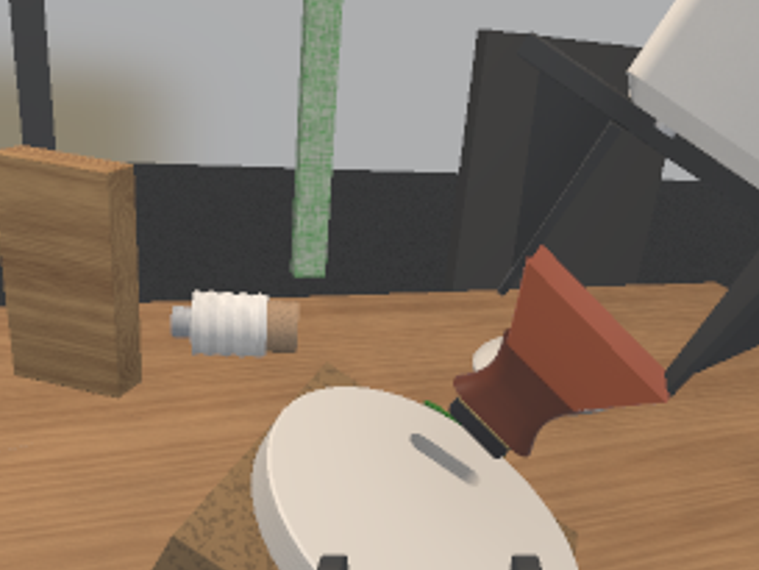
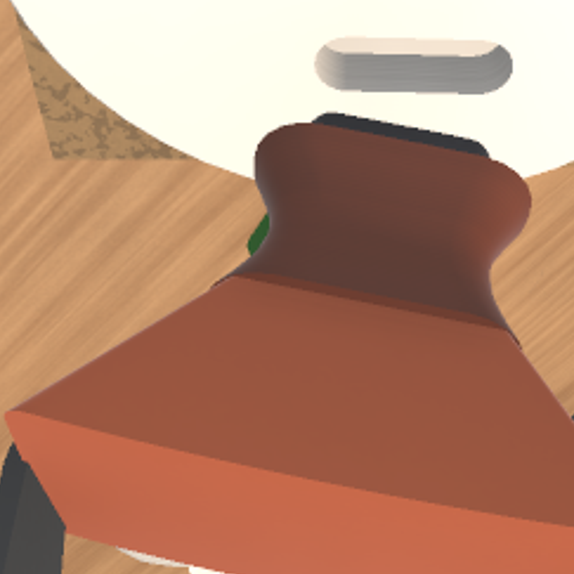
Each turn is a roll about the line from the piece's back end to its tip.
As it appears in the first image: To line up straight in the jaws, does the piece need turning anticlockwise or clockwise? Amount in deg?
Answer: anticlockwise, 5°
